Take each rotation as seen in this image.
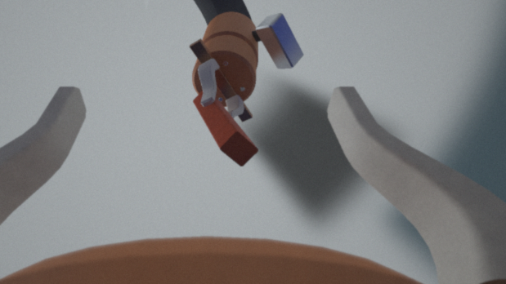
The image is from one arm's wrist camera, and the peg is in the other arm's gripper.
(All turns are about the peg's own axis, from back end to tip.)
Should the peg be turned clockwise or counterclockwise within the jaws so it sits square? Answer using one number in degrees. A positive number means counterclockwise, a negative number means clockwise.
-11
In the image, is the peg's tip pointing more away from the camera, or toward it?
toward
